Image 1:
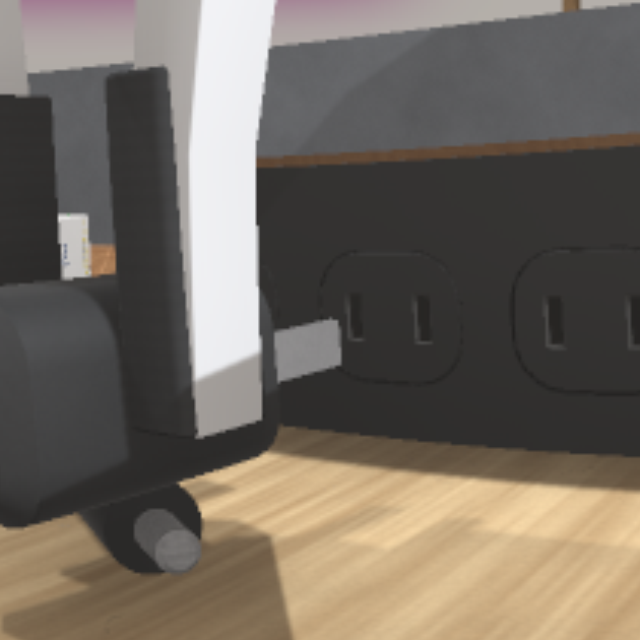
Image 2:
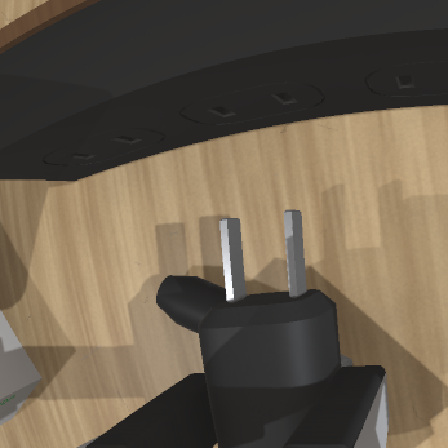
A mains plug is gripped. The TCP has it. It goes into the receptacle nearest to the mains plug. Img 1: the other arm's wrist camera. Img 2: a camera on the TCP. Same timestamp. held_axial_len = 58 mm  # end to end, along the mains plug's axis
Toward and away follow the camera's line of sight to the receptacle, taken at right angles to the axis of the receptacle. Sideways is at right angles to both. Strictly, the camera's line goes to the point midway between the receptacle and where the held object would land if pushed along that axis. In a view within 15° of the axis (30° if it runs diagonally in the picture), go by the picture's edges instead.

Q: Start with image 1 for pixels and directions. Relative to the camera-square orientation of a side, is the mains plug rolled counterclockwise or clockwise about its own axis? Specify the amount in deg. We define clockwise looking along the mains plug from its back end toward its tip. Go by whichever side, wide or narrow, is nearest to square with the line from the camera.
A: Clockwise, 12.7°

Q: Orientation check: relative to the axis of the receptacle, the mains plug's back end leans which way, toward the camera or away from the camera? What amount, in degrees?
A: Away, 2.3°

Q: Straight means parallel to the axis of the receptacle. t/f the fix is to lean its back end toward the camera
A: true

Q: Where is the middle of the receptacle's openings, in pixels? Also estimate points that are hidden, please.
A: [387, 318]

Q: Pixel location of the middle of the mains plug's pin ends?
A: [302, 339]

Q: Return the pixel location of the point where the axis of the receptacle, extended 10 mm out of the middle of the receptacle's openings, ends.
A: [350, 327]

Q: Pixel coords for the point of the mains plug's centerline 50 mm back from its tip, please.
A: [7, 402]

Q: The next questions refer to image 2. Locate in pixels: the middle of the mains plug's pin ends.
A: [260, 214]

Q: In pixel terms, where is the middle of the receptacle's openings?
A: [252, 105]

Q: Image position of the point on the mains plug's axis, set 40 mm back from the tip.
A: [281, 415]

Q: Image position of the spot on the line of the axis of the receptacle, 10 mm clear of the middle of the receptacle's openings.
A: [255, 154]

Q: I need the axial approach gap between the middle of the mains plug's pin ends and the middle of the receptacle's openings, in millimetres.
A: 21.6 mm

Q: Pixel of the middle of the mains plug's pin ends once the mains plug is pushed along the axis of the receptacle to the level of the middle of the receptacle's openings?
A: [252, 105]

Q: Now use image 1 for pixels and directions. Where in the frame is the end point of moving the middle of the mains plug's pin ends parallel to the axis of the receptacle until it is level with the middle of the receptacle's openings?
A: [387, 317]
